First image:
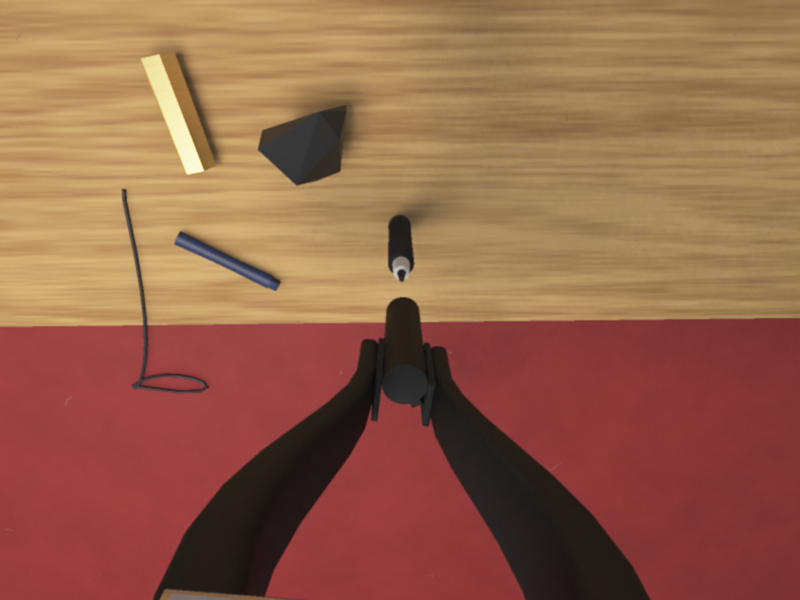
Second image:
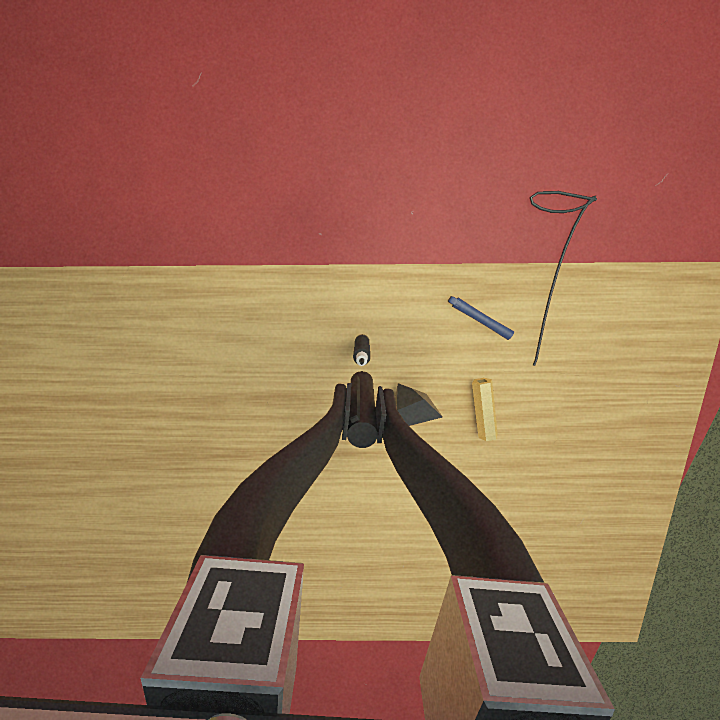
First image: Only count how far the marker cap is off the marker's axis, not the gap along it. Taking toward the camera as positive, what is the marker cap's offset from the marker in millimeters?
2 mm

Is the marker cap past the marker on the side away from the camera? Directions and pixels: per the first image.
No

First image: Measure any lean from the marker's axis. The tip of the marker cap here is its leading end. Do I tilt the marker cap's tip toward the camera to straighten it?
Yes.

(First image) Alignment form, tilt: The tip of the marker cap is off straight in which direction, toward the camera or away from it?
The tip is off straight by 7° away from the camera.

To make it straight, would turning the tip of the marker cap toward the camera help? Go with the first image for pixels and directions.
Yes
